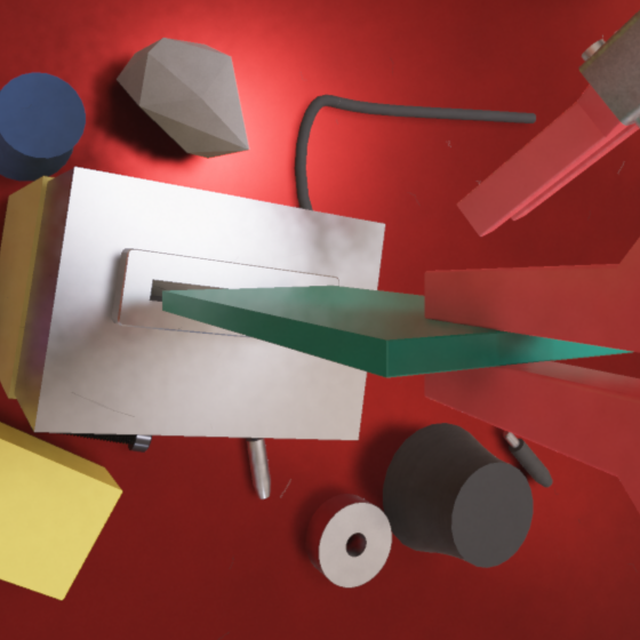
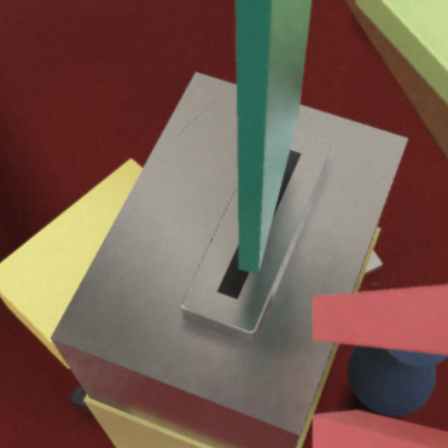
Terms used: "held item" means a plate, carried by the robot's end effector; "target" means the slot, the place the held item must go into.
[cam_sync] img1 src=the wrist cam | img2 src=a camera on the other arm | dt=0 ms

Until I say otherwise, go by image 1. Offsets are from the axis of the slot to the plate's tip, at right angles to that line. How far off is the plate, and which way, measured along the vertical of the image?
1 mm toward the top

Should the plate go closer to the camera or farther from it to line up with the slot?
Farther

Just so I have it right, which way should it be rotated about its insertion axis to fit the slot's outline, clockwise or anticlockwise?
Clockwise

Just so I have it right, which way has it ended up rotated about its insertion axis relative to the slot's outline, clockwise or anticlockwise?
Anticlockwise
